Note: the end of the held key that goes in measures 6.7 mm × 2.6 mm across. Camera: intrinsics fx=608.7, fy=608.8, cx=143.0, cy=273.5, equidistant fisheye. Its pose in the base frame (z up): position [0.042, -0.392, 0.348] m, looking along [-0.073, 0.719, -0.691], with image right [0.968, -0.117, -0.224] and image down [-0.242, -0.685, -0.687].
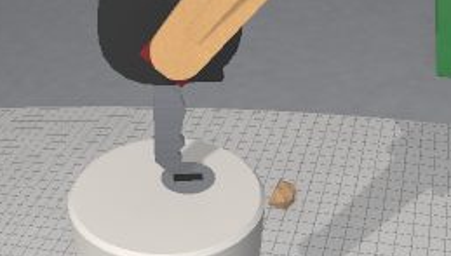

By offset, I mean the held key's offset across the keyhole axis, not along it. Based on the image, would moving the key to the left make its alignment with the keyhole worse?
Yes
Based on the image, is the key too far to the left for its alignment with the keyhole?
Yes
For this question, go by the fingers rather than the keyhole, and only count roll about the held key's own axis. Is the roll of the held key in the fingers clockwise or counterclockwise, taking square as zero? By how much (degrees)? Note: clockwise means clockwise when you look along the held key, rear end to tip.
0°
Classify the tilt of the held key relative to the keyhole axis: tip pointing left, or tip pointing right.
Left
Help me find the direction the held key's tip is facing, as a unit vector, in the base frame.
[-0.17, 0.22, -0.96]
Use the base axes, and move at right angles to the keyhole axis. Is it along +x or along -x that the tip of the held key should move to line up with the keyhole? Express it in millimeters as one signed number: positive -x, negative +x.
-4
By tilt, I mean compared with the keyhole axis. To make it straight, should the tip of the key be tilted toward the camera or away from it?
The tip should be tilted 11° toward the camera.
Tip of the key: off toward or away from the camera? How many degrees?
Away, 11°
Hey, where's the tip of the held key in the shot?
[169, 166]
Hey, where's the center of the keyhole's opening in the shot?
[188, 177]
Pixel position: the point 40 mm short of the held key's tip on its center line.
[169, 15]
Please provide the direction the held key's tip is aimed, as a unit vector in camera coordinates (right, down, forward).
[0.03, 0.55, 0.83]
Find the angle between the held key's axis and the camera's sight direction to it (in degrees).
44°
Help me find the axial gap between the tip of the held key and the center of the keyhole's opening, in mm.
4 mm
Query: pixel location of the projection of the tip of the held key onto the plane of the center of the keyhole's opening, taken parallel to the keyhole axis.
[170, 179]
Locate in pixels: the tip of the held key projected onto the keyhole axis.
[188, 163]
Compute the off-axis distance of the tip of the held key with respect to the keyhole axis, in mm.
4 mm
